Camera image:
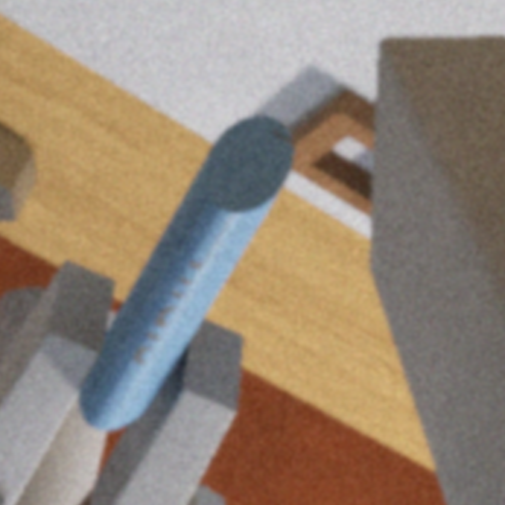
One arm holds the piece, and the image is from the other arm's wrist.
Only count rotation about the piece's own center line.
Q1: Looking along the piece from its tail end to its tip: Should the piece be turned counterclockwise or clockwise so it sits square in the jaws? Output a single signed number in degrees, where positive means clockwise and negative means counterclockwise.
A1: 16
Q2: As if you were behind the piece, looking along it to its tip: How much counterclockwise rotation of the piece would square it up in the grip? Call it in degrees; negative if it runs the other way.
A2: -16
